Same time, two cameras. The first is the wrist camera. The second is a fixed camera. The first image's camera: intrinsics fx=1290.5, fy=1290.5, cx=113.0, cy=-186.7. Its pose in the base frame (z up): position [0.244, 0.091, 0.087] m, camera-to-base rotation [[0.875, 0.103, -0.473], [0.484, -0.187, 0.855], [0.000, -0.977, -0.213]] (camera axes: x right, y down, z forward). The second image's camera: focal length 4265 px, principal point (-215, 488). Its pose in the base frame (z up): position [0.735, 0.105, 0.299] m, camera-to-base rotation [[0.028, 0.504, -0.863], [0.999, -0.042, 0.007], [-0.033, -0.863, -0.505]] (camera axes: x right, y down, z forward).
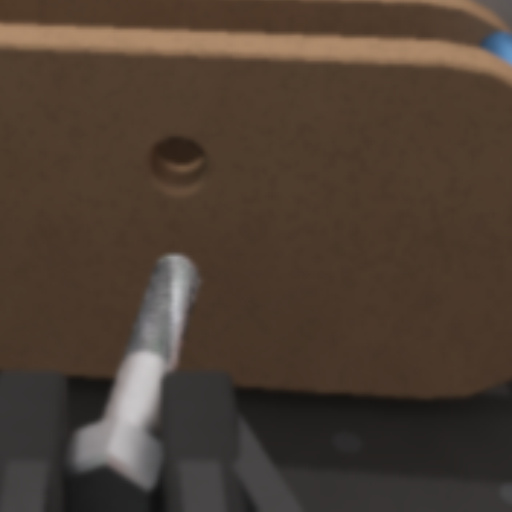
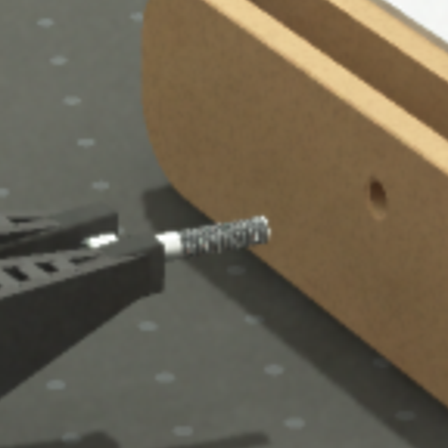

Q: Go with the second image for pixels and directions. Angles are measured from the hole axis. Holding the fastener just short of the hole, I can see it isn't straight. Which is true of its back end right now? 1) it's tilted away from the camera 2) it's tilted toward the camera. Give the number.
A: 1

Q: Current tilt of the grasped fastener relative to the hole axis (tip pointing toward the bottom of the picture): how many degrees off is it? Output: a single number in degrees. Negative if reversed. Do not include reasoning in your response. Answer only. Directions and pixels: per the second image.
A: 3

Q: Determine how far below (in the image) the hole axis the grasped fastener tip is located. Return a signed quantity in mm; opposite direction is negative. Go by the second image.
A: 0.5

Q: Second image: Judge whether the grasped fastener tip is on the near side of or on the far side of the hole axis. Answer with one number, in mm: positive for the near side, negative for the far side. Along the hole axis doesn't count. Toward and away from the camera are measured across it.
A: 0.8

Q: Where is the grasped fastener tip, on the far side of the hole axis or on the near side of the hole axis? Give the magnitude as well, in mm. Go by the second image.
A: near side, 0.8 mm

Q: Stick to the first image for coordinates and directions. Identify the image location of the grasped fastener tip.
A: (176, 275)

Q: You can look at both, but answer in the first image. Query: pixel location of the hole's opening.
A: (177, 166)

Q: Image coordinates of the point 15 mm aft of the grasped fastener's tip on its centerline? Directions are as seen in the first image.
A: (141, 390)

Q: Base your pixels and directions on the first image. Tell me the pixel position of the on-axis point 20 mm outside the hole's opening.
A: (164, 282)

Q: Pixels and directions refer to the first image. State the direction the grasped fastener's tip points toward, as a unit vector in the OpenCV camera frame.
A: [0.22, -0.21, 0.95]

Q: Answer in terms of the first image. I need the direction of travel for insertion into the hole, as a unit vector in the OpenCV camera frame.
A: [0.10, -0.21, 0.97]

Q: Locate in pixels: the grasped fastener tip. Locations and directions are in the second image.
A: (264, 229)

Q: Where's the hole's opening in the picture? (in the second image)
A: (375, 198)

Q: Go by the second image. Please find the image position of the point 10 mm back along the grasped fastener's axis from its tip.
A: (198, 241)

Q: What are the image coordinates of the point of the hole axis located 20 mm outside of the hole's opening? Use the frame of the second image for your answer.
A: (253, 228)

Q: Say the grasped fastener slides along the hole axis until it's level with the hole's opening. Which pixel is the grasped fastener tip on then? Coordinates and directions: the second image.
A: (379, 201)

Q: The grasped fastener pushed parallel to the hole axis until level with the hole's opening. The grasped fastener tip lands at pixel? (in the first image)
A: (187, 167)

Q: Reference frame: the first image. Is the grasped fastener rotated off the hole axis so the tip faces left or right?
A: right

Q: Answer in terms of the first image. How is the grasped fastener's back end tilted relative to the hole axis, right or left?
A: left

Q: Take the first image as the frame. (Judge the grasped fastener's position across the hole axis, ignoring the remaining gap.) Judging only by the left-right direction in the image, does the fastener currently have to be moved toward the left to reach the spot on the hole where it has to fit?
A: Yes

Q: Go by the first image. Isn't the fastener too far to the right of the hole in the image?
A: Yes
